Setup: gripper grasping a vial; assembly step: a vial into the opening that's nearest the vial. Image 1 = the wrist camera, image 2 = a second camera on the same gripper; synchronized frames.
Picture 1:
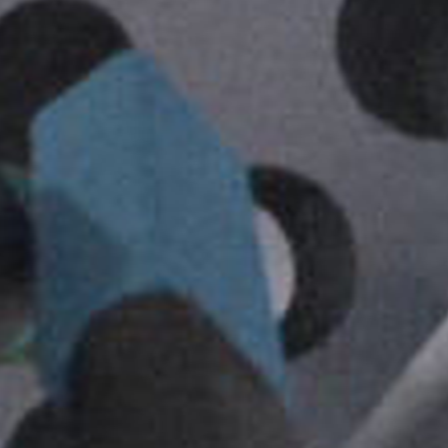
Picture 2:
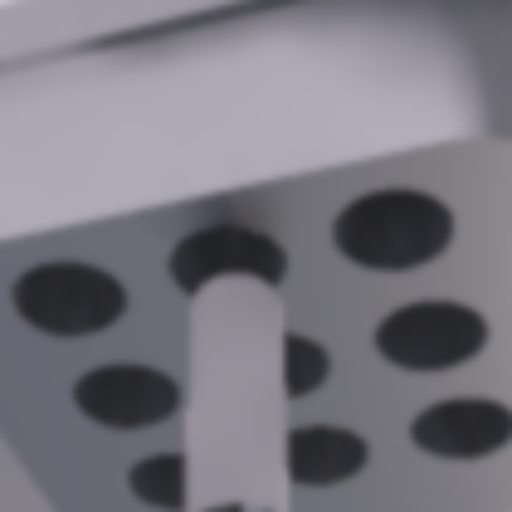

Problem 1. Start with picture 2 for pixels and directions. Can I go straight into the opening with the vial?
Yes. It's lined up and straight, so slide it straight in.
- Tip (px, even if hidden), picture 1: (222, 272)
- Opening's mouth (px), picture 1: (257, 265)
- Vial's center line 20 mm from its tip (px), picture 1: (123, 269)
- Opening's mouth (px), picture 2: (227, 267)
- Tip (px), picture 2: (236, 302)
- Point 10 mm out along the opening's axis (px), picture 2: (227, 334)
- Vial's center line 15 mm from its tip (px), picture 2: (236, 408)
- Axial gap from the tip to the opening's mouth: 5.3 mm
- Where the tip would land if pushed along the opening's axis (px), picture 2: (236, 267)
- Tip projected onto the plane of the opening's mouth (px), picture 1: (245, 273)

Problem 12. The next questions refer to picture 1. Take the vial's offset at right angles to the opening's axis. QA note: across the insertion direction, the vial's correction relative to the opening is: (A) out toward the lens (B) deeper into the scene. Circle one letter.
A

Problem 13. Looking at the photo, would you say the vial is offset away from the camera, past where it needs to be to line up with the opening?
Yes
